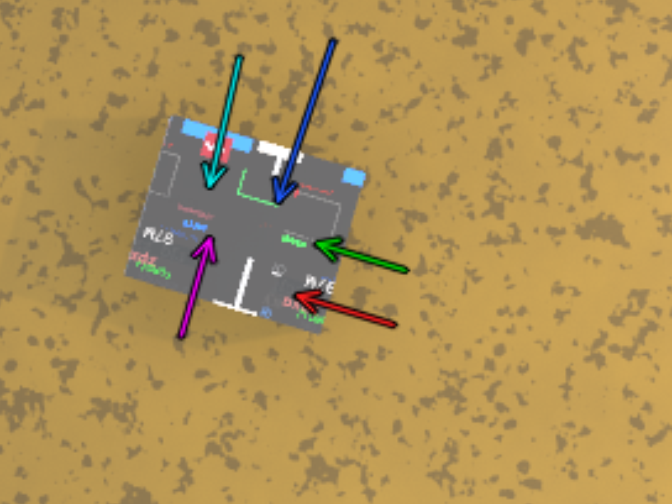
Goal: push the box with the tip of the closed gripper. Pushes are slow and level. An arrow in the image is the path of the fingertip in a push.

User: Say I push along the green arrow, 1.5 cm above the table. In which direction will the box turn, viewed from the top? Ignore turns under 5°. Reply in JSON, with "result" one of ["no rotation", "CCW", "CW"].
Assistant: {"result": "no rotation"}
